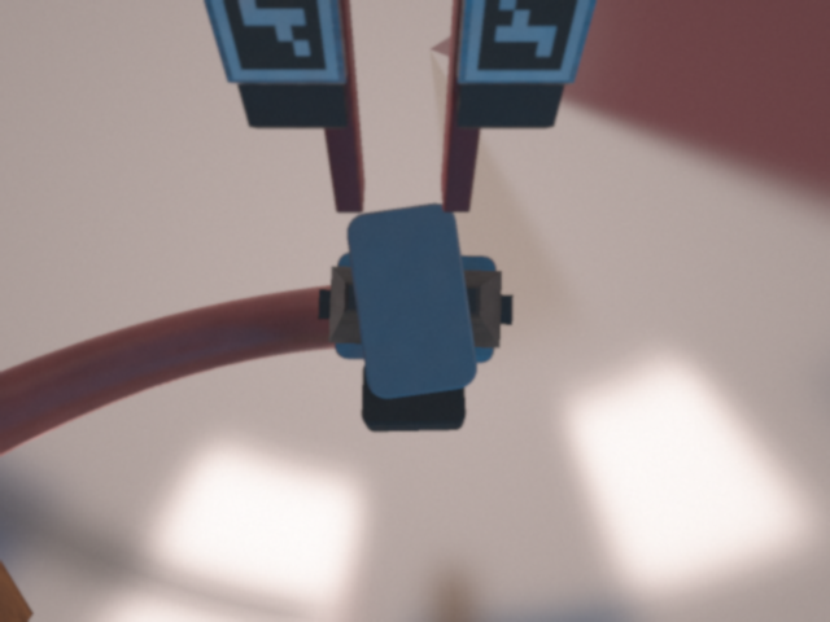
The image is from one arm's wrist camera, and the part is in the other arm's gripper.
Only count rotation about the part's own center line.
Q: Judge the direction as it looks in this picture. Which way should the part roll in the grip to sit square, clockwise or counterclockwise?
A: Clockwise

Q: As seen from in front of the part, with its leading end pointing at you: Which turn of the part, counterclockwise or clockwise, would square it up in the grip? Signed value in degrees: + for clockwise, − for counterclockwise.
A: 9.8
